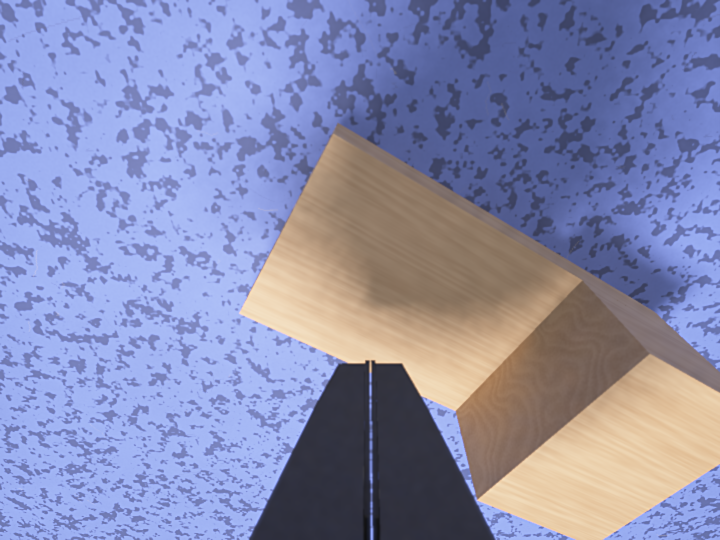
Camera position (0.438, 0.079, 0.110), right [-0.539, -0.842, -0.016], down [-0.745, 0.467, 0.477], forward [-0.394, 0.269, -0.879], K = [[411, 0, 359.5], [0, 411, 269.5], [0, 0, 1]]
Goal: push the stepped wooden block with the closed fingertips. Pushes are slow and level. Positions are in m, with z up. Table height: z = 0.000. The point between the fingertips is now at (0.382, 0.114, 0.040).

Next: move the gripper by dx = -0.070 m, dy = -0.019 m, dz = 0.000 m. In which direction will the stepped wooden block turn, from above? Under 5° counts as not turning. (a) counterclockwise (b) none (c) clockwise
a

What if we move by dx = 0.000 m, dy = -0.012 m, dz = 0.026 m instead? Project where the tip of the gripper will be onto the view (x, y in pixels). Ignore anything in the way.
(435, 465)

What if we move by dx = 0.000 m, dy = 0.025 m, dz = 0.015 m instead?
(268, 477)
